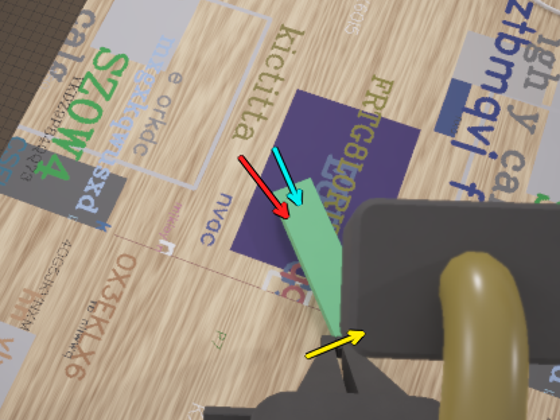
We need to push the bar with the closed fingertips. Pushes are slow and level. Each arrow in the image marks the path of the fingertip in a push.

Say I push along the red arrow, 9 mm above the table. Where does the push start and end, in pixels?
From (240, 157) to (286, 216)

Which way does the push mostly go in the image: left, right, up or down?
down

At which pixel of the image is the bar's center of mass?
(324, 263)

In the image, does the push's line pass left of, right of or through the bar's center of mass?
Through it

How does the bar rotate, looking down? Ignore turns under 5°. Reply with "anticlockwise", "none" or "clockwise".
none
